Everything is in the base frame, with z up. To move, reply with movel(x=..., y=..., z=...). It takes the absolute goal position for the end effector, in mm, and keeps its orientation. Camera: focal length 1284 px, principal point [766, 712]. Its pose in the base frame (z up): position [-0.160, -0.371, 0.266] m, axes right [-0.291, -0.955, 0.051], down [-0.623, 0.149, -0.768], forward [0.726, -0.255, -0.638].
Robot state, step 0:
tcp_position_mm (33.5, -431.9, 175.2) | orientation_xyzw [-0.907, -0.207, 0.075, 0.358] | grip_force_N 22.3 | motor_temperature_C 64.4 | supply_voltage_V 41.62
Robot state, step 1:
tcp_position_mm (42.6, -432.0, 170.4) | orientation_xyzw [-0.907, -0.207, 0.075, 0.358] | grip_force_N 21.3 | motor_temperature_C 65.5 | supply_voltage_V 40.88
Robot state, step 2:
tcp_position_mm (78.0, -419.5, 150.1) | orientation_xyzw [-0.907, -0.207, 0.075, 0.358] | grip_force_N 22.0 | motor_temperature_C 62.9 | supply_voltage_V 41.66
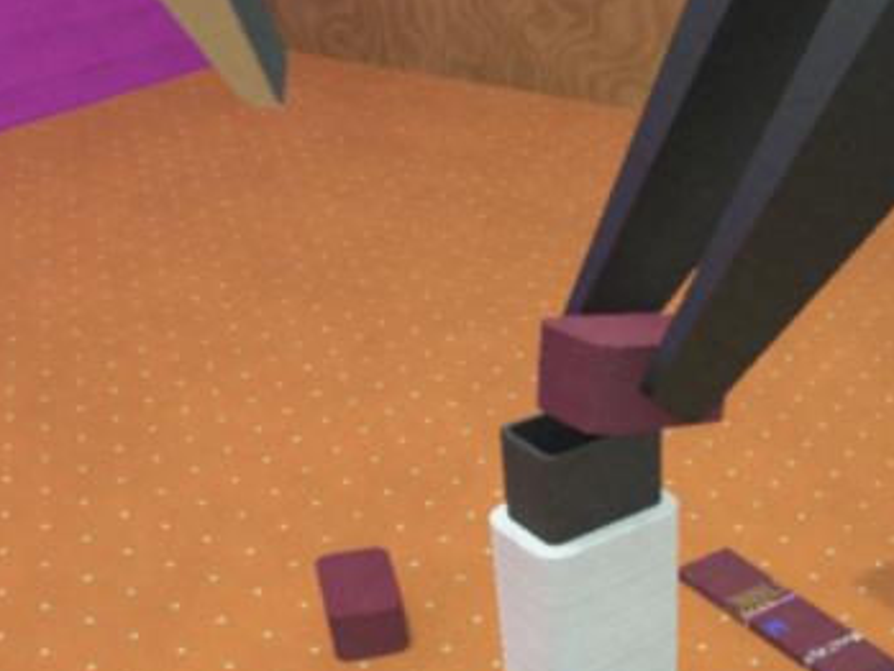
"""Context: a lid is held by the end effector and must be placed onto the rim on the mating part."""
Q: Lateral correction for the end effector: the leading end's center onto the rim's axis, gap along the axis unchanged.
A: movel(x=88.2, y=-410.9, z=150.1)

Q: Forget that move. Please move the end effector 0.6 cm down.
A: movel(x=78.0, y=-419.5, z=144.1)

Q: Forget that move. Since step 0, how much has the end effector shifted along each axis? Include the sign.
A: (44.5, 12.4, -25.1)
